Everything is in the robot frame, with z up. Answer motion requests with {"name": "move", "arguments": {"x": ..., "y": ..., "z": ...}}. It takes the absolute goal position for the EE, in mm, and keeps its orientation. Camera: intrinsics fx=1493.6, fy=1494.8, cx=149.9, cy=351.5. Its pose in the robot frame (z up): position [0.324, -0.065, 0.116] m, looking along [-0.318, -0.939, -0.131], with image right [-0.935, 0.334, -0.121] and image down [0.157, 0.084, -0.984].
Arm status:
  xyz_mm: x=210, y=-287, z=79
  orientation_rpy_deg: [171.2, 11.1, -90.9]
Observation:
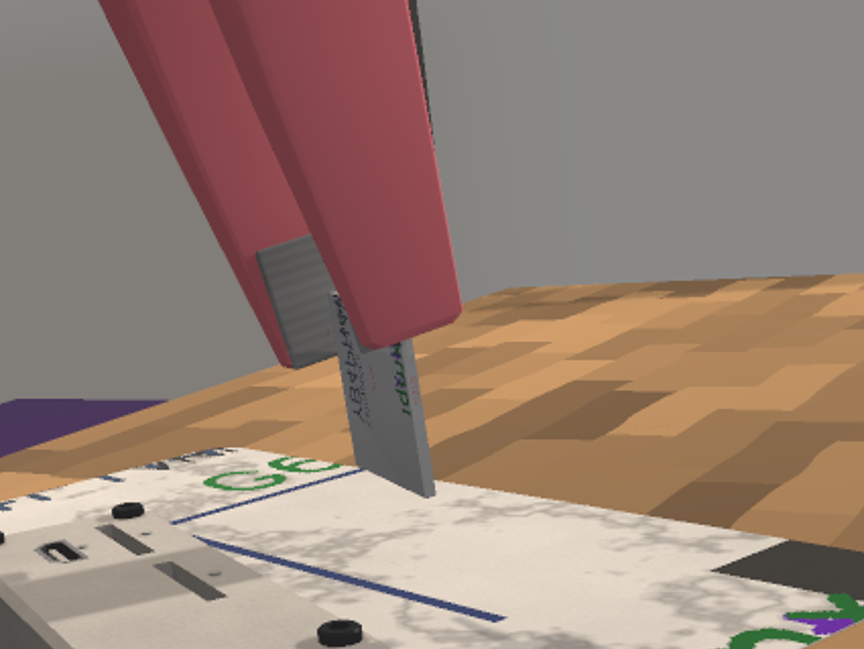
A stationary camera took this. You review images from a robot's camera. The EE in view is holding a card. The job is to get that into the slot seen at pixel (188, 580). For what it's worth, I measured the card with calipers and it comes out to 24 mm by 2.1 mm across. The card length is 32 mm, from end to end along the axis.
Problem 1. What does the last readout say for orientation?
[171.2, 11.1, -90.9]

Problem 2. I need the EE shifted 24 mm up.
{"name": "move", "arguments": {"x": 210, "y": -287, "z": 103}}

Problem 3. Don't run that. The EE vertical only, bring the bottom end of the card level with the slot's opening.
{"name": "move", "arguments": {"x": 210, "y": -287, "z": 71}}
